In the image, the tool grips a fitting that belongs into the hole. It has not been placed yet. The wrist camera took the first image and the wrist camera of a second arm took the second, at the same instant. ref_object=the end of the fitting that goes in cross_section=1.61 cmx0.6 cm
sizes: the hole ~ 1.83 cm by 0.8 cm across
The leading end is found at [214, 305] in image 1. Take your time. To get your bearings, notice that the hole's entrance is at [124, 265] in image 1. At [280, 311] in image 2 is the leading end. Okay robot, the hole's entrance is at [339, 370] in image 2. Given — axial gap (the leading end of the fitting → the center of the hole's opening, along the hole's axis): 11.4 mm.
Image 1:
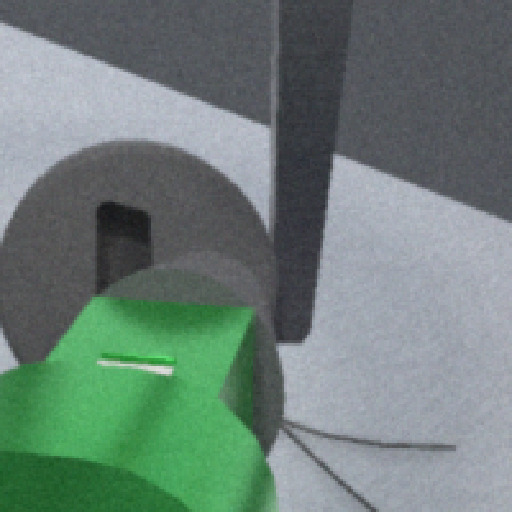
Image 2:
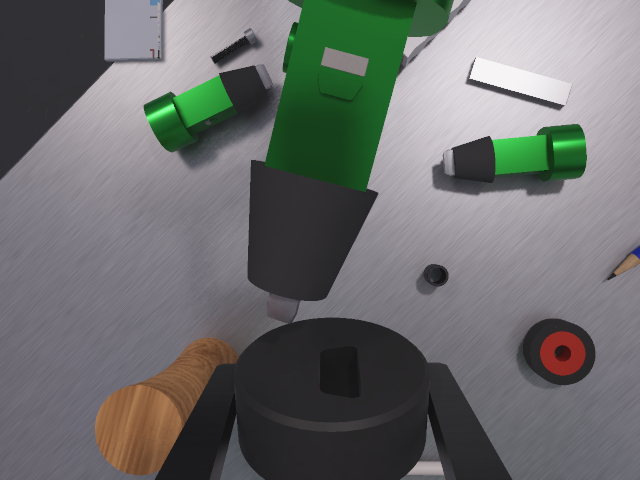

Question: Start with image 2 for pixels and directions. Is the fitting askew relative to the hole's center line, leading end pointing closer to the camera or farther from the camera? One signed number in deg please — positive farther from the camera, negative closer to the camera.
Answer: -10.3
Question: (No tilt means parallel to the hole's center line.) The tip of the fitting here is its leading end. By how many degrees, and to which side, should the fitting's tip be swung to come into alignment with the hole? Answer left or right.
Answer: 15.6 degrees, right
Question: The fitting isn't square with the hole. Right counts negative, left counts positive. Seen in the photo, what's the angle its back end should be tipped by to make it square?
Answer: 15.6°
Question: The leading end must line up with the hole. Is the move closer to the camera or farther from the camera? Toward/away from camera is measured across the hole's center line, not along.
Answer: closer
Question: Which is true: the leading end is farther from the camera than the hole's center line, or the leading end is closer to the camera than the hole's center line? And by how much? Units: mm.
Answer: 4.3 mm farther
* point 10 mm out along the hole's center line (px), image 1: [126, 275]
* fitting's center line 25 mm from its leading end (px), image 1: [178, 378]
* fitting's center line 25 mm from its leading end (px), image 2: [311, 190]
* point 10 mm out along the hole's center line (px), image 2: [339, 326]
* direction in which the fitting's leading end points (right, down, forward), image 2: [-0.25, 0.96, 0.15]
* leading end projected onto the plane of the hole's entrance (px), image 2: [283, 360]
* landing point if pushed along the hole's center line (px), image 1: [207, 292]
